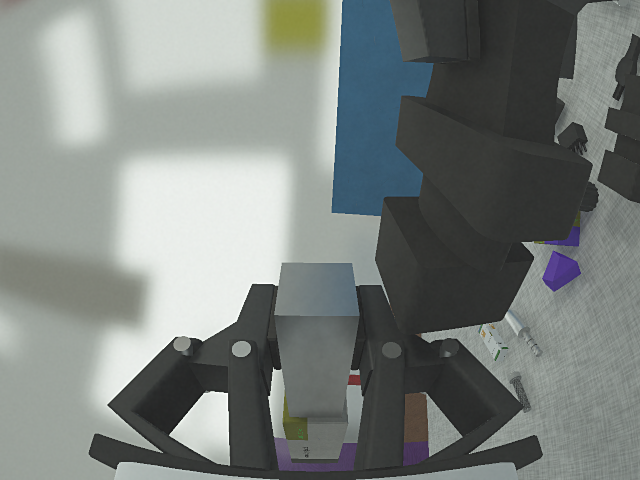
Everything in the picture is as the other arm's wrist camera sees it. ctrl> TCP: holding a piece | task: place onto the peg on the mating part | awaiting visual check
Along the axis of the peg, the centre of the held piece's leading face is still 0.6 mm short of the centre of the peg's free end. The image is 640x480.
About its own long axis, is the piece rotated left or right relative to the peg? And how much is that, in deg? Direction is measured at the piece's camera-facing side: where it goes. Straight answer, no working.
4 degrees right
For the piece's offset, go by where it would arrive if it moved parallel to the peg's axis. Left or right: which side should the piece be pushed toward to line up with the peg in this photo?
left
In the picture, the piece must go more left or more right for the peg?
More left
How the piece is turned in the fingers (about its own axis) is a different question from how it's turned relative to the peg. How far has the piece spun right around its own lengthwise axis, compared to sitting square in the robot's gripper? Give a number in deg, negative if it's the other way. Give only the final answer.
4
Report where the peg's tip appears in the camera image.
[316, 286]
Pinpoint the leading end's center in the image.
[437, 287]
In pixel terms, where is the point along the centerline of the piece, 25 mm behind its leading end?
[462, 202]
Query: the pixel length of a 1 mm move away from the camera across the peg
2.8
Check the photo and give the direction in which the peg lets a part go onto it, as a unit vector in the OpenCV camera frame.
[-0.02, 0.83, 0.56]
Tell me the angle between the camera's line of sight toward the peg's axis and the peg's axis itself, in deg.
47
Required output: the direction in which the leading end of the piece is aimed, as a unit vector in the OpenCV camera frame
[-0.02, 0.83, 0.56]
